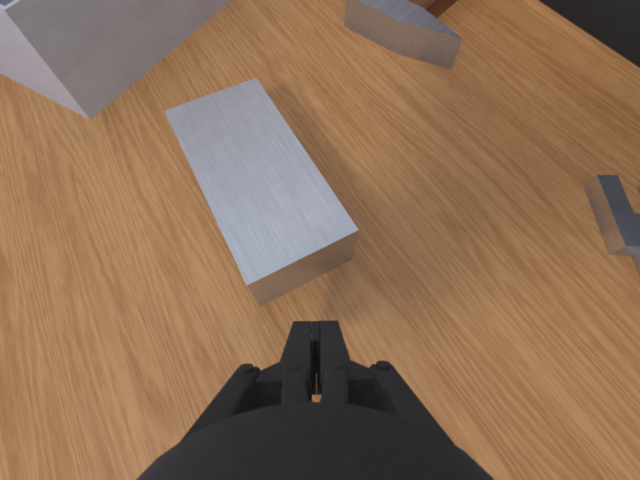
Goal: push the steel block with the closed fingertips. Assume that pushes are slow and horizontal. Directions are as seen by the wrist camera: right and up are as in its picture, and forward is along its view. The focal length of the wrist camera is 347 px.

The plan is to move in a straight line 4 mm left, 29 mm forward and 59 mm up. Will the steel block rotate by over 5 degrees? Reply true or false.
true

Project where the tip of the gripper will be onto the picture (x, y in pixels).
(309, 223)

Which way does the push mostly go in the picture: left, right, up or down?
up

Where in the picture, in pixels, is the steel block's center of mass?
(257, 184)
